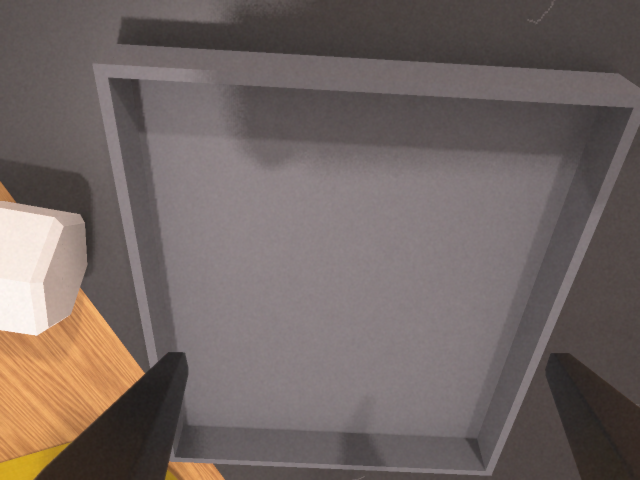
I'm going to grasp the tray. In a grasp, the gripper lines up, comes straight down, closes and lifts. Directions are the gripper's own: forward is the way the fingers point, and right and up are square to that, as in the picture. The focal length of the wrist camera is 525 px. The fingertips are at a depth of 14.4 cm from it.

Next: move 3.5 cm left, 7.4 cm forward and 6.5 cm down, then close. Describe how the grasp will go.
A finger hits the tray on the way in.

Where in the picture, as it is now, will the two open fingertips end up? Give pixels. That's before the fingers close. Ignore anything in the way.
(168, 335) and (382, 335)

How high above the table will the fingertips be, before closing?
0.8 cm

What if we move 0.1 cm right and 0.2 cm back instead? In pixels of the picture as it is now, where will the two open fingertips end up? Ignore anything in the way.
(188, 366) and (553, 367)

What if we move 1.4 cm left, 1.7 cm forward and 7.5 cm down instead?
(191, 460) and (449, 462)

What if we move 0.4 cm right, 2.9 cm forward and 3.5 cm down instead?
(231, 367) and (508, 368)
